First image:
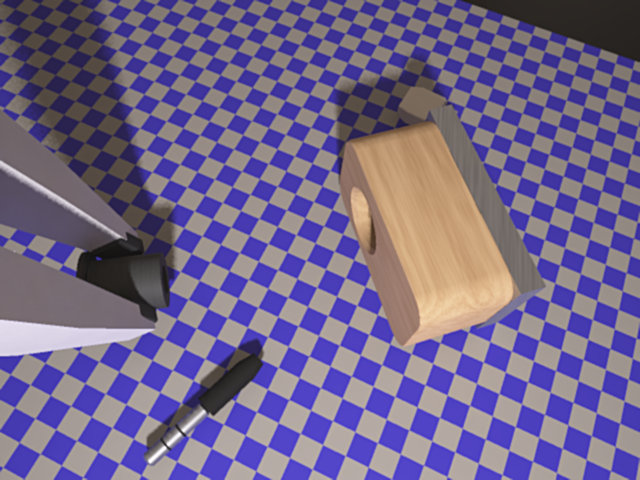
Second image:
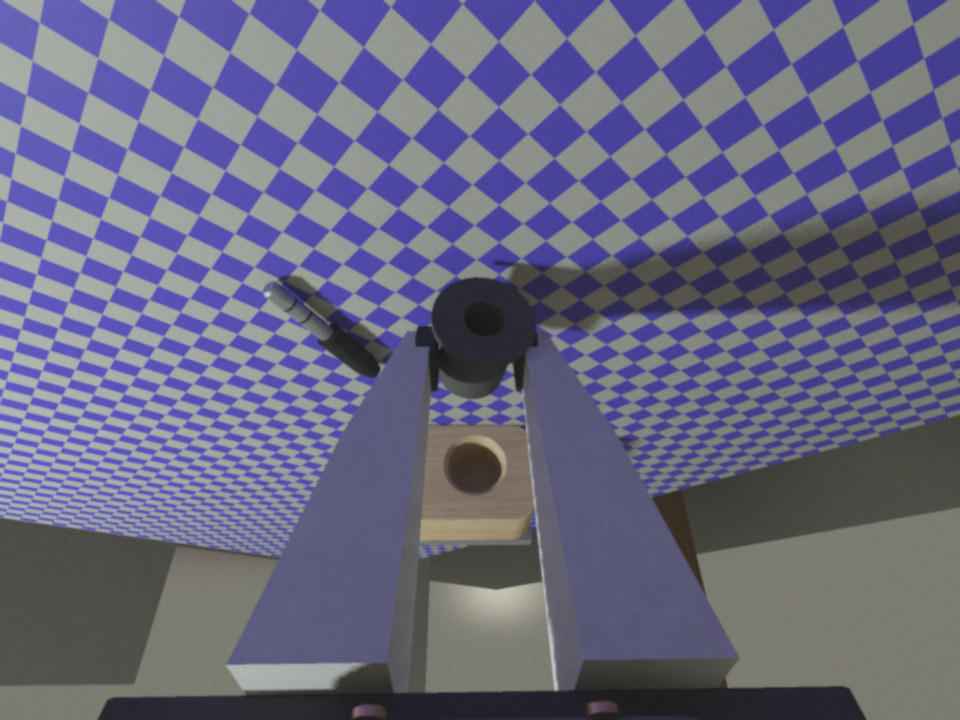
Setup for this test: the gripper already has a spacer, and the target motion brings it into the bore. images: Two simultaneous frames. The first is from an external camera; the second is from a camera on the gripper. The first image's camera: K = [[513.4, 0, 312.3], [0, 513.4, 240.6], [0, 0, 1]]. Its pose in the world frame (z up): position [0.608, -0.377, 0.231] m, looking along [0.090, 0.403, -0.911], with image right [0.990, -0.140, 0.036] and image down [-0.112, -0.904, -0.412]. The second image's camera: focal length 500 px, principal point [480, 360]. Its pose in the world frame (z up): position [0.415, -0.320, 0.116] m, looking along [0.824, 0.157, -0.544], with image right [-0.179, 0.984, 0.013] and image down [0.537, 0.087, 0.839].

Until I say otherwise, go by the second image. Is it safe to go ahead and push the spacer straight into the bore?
Not yet. Tilt the spacer's back end 8° left and 2° away from the camera, pivoting on its leading end. Move the spacer 2.5 mm right. Then slide it straight in.
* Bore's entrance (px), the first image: [363, 221]
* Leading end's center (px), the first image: [165, 279]
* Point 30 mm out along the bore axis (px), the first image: [300, 237]
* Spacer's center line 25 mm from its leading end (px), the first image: [104, 287]
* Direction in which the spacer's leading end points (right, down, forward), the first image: [0.98, -0.12, 0.14]
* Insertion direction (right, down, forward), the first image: [0.95, -0.26, 0.15]
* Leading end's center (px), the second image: [470, 368]
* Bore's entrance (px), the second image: [475, 464]
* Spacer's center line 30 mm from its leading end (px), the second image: [483, 320]
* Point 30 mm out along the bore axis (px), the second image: [475, 440]
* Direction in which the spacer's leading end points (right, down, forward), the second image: [-0.15, 0.50, 0.85]
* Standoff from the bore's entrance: 91.0 mm
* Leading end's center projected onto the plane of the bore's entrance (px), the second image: [470, 463]
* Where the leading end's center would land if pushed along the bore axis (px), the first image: [364, 226]
